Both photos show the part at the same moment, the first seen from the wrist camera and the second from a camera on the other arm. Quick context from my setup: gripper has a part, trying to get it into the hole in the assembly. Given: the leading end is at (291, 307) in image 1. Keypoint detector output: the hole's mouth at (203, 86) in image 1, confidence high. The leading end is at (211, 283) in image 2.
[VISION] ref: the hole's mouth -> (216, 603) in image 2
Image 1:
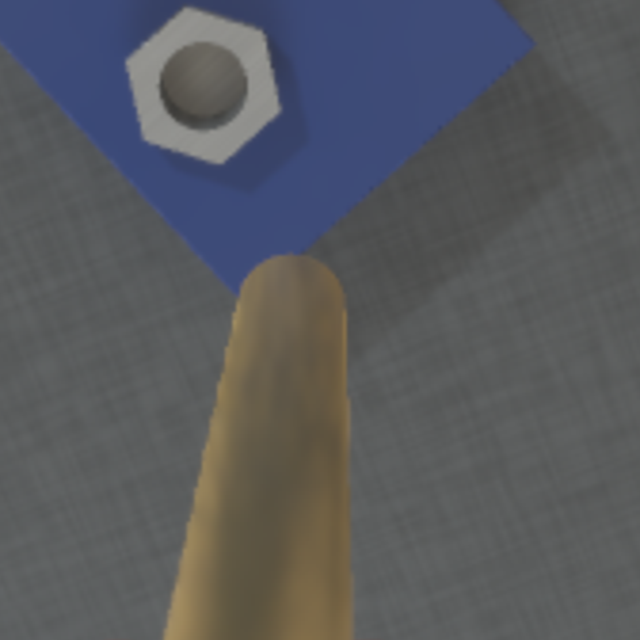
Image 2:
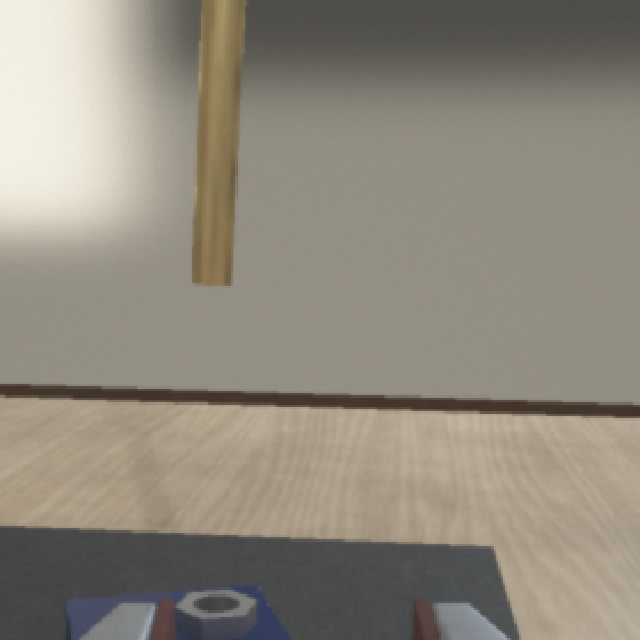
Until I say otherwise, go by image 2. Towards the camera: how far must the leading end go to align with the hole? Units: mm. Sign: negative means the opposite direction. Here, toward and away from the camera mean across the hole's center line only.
+17
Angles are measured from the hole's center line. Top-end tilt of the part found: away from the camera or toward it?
The top end is tilted 1.5° toward the camera.
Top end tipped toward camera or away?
toward
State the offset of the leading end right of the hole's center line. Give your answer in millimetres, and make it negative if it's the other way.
-1
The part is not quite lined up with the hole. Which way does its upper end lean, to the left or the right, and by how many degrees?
To the right, 2.5°
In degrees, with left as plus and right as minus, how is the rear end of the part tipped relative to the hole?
-2.5°
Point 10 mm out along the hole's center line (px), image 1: (202, 94)
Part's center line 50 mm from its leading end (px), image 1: (279, 433)
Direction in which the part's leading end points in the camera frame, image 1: [0.05, -0.17, 0.98]
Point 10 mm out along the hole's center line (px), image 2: (216, 569)
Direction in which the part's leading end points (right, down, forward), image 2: [-0.06, 0.98, 0.20]
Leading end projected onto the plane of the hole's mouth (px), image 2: (211, 582)
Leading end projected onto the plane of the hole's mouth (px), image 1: (273, 181)
